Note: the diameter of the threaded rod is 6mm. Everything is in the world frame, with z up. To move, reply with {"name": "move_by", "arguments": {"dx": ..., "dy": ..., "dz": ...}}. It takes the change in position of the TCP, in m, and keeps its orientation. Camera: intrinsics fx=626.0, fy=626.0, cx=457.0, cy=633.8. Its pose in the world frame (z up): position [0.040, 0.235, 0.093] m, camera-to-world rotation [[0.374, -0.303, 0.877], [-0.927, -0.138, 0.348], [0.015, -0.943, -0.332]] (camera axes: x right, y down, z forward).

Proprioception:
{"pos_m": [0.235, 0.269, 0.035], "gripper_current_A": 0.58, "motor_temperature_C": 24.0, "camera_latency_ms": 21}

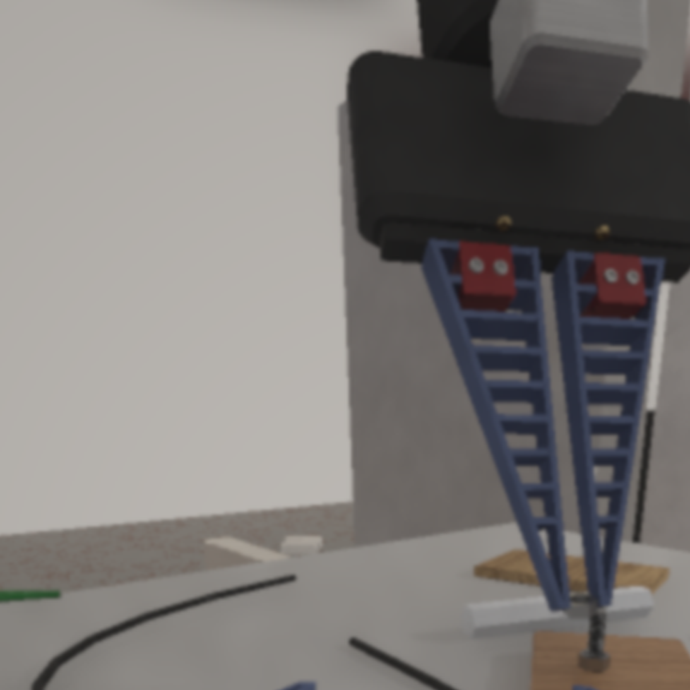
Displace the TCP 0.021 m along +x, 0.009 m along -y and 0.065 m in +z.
{"name": "move_by", "arguments": {"dx": 0.021, "dy": -0.009, "dz": 0.065}}

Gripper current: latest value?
0.58 A
